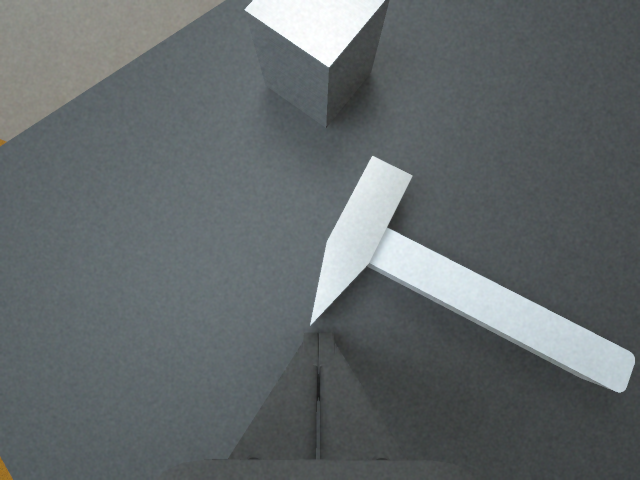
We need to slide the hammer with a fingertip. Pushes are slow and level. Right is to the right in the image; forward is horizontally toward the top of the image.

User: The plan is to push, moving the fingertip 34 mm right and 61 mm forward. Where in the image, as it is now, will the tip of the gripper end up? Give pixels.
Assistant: (369, 252)

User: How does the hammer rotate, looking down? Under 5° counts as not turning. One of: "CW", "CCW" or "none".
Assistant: none
